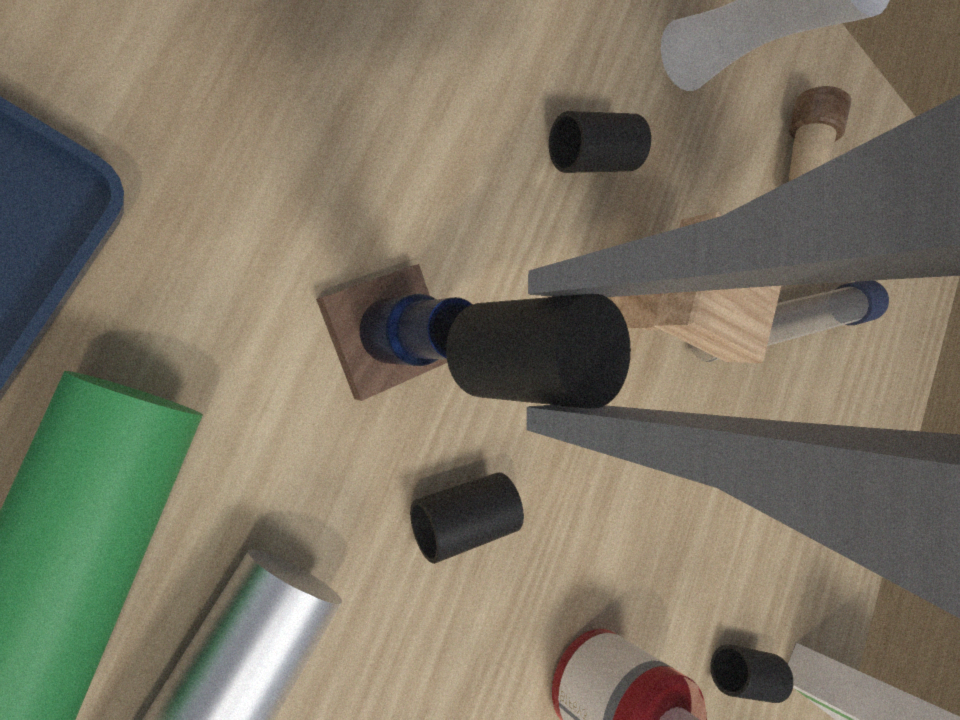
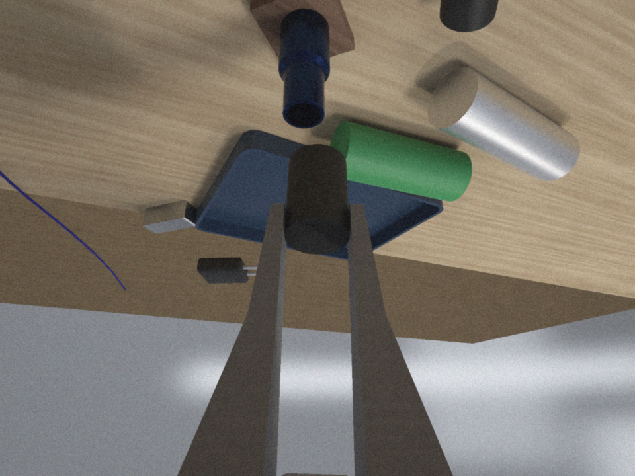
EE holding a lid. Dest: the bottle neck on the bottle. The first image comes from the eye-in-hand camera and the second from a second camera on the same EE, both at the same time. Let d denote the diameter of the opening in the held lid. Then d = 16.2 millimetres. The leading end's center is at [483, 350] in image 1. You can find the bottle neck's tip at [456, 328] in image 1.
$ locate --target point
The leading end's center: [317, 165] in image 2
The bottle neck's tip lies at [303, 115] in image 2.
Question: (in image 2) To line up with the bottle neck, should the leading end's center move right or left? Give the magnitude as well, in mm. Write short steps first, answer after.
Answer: Leading end at [317, 165], bottle neck at [303, 115]
Gap along the axis ≈ 18.3 mm
Pushed straight on, it lands at [317, 121]
Its miss has a component of 13.7 px right
Scale that way ≈ 2.84 px/mm
Offset = 13.7 / 2.84 = 4.8 mm
Answer: Left, 4.8 mm
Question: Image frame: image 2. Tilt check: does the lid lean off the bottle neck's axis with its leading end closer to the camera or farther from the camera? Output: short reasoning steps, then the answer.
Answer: If it were straight, the lid would be seen about 56° from end-on
It's seen about 46° from end-on
Its tail end leans 56 - 46 = 10° closer to the camera, so its leading end points farther from the camera
Answer: Farther
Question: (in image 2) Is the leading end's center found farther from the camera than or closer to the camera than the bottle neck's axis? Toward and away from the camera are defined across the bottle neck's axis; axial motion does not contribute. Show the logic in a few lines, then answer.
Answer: Image 2: leading end at [317, 165], bottle neck at [303, 115]
Image 1: leading end at [483, 350], bottle neck at [456, 328]
Let g be the gap along the axis, d the offset away from image 2's camera, and s the offset to the right in image 2
s ≈ 4.8 mm
In image 2 it looks 15.9 mm out along the axis: 0.76 g + 0.65 d - 0.01 s = 15.9
In image 1 it looks 5.3 mm out along the axis: 0.46 g - 0.88 d - 0.06 s = 5.3
Solving: g = 18.3 mm, d = 3.2 mm
Answer: Farther
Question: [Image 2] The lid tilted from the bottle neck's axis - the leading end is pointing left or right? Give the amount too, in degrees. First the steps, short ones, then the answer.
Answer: Leading end at [317, 165]
20 mm back along its center line: [317, 212]
If it were straight, that would be at [317, 217]
The difference has a component of 0.7 px left
At about 3.19 px/mm, that's 0.7 / 3.19 = 0.2 mm
Its tail end leans asin(0.2 / 20) = 1° that way, so its leading end points right
Answer: Right, 1°
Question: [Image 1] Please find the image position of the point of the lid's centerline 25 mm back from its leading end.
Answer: [575, 351]
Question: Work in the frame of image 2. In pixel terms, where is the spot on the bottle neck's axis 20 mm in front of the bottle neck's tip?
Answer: [303, 163]
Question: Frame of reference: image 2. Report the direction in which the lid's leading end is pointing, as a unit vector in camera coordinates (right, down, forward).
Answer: [0.00, -0.83, 0.56]
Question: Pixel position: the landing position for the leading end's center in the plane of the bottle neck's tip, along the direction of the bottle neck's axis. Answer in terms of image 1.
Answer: [443, 349]
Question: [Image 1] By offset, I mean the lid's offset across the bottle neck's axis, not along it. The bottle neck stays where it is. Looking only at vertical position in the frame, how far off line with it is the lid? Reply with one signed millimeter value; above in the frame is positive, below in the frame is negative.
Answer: -4.7 mm
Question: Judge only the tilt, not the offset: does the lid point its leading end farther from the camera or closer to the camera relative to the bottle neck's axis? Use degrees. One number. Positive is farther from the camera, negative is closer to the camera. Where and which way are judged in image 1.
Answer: -10
